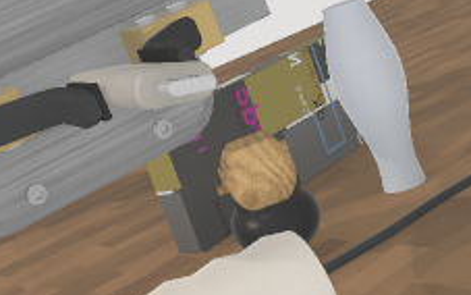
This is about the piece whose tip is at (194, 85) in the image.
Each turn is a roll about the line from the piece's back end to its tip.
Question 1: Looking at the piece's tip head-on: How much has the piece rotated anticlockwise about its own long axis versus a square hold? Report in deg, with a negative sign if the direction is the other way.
-15
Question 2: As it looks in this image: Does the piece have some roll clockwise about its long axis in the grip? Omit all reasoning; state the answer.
Yes
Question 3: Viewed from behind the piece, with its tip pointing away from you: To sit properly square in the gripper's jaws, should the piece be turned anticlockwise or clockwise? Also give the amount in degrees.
Clockwise, 15°
